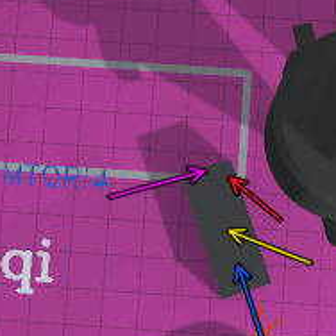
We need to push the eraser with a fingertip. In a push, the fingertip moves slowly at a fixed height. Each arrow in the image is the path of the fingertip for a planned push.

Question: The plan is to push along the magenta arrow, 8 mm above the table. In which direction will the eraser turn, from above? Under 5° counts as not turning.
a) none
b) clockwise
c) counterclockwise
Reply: b
